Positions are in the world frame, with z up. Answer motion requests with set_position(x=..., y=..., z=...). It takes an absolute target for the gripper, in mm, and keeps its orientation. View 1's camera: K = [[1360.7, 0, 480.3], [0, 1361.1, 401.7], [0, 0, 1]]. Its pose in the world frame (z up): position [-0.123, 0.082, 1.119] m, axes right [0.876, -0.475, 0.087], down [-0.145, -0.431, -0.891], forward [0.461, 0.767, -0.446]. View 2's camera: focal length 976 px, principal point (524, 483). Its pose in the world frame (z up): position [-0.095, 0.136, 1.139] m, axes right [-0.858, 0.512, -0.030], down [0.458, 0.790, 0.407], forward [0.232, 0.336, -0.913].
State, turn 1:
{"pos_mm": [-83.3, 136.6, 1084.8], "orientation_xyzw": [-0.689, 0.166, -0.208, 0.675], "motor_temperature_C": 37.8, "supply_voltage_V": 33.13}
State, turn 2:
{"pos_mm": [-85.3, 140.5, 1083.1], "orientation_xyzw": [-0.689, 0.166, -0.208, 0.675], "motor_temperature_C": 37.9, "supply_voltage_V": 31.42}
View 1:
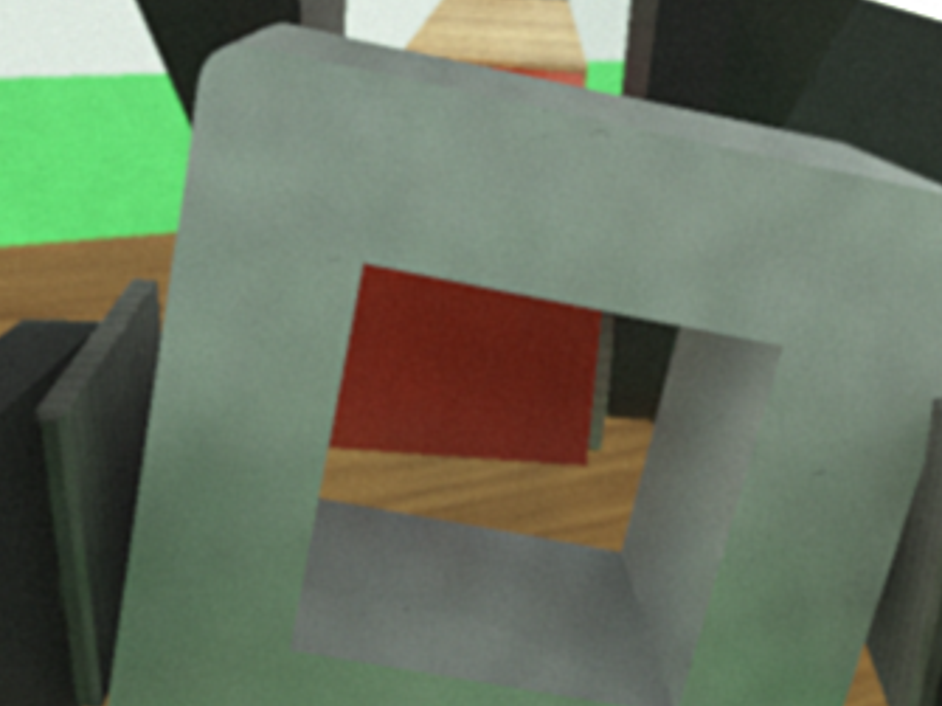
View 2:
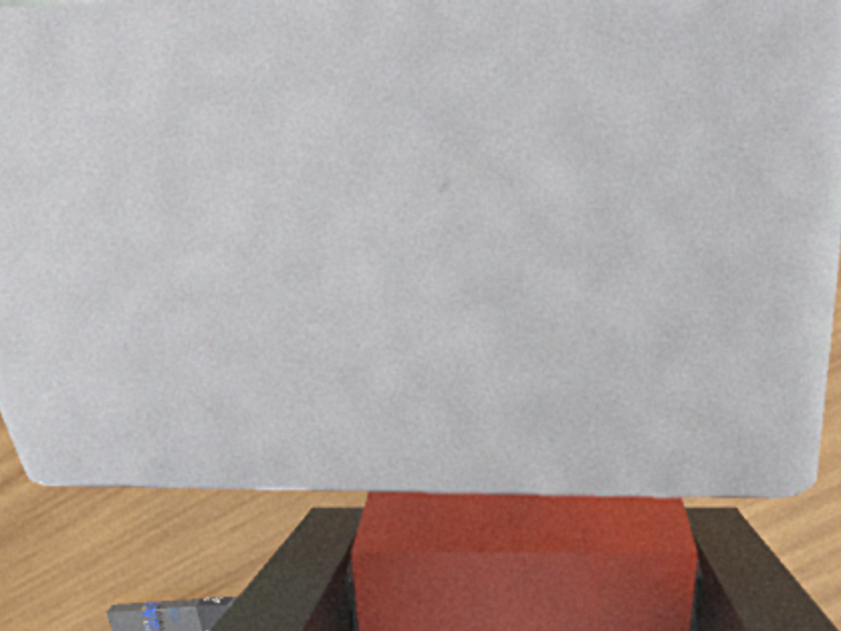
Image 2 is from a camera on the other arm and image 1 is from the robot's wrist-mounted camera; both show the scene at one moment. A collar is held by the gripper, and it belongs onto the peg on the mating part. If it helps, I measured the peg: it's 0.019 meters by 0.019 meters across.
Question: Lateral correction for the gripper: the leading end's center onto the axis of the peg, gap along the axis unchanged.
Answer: set_position(x=-88.1, y=142.1, z=1082.9)

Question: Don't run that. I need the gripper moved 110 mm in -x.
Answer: set_position(x=-195.3, y=140.5, z=1083.1)
